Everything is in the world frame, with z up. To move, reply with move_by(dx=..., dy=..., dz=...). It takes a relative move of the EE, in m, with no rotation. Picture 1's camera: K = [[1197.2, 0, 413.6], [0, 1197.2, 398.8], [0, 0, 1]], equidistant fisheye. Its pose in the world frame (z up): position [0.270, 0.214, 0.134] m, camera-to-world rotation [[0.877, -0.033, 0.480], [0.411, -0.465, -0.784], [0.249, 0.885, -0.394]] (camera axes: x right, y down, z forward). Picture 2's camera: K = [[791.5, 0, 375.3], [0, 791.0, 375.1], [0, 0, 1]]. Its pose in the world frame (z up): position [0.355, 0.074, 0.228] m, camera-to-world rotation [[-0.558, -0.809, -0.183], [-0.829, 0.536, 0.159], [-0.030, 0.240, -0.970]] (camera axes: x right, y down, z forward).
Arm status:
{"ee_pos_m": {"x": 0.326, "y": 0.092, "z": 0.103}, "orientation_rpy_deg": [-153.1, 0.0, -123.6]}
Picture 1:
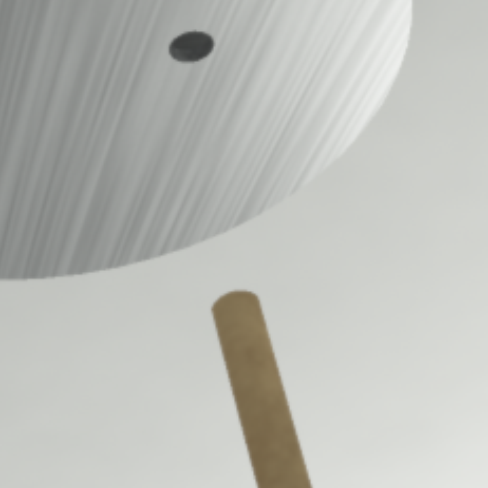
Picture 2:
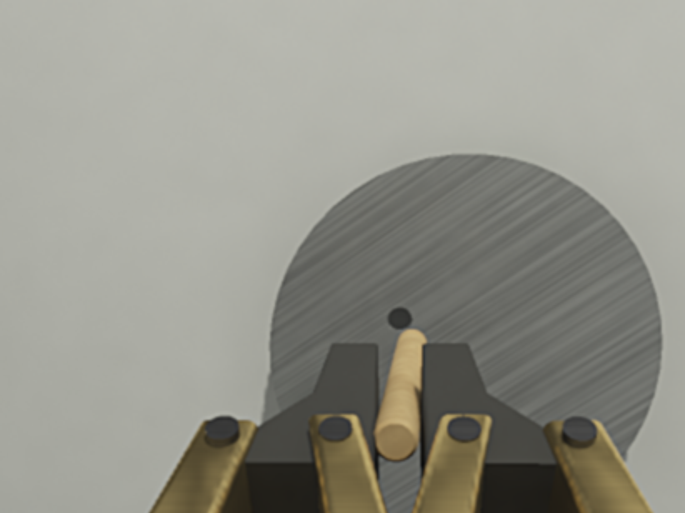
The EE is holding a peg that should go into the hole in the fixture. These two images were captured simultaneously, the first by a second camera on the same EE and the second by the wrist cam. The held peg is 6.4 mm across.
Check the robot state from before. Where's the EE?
{"x": 0.326, "y": 0.092, "z": 0.103}

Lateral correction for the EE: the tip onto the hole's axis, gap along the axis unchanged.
move_by(dx=0.000, dy=0.003, dz=0.000)
